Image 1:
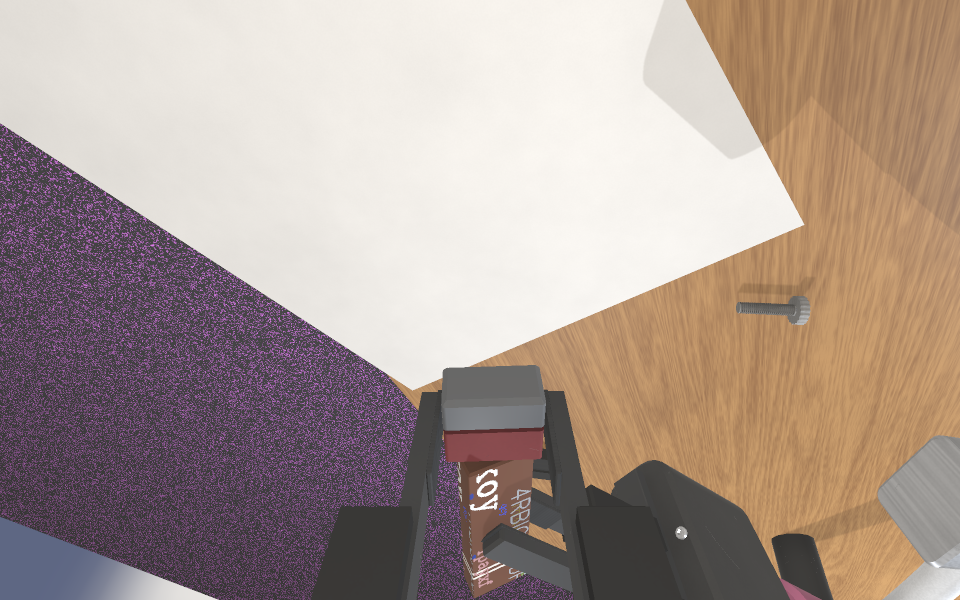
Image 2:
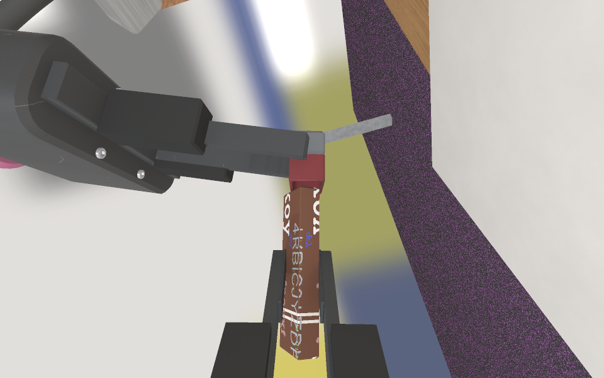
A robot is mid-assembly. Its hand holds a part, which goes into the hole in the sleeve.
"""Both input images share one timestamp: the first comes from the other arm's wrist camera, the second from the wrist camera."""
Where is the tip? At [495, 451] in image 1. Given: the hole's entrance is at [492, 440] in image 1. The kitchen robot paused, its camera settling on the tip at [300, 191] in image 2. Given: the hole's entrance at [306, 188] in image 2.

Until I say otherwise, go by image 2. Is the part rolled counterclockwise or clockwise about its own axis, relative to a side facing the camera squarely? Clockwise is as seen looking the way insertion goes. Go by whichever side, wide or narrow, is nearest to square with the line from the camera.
Clockwise

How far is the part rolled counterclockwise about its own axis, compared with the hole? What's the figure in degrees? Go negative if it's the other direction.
-23

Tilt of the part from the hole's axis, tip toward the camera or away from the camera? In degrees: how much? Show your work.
If it were straight, the part would be seen about 77° from end-on
It's seen about 77° from end-on
Its rear end leans 77 - 77 = 0°
=> 0 degrees

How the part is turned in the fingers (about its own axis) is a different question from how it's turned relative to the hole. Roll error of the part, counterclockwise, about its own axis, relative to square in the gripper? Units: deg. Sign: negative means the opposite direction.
-23

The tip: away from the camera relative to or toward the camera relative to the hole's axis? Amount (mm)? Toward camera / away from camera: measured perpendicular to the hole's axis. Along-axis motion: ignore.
0.7 mm toward

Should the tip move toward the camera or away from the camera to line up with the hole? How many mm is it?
0.7 mm away

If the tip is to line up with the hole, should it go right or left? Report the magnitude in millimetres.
2.7 mm right
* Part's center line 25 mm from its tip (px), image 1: [495, 501]
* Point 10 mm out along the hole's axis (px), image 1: [492, 461]
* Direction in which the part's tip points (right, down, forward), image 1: [-0.02, -0.83, -0.56]
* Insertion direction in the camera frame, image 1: [-0.02, -0.83, -0.56]
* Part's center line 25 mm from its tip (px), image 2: [299, 244]
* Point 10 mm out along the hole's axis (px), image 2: [306, 208]
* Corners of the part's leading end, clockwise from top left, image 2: [285, 194], [301, 185], [317, 187], [300, 196]
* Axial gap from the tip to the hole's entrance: 1.9 mm
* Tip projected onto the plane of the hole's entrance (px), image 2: [300, 187]
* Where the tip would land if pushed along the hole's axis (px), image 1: [495, 447]
